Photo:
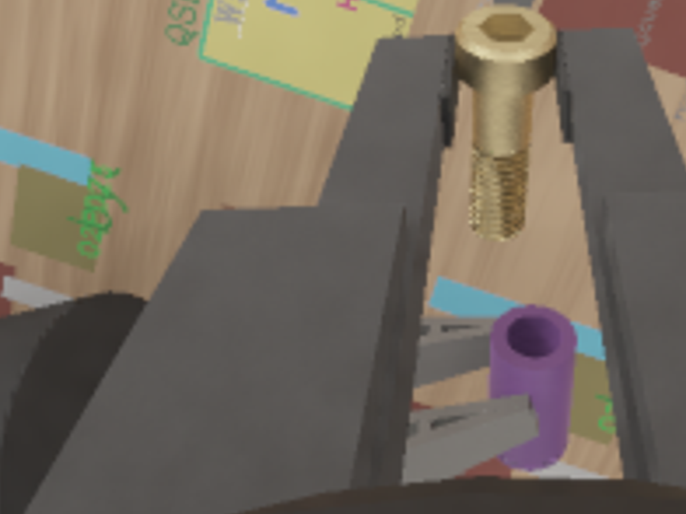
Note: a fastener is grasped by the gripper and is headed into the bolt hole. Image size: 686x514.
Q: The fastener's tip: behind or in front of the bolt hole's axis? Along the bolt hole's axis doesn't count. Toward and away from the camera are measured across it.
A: Behind
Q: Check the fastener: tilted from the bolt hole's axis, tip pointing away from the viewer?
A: Yes
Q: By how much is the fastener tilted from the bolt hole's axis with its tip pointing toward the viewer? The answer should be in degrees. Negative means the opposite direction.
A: -7
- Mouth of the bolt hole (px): (533, 336)
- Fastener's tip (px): (497, 222)
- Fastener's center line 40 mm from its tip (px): (504, 68)
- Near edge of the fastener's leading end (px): (495, 242)
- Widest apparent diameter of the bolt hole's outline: 56 px
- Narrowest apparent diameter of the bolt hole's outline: 42 px
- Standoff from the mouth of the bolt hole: 27 mm
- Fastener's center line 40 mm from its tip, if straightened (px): (503, 55)
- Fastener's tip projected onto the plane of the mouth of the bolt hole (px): (494, 320)
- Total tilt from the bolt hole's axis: 7°
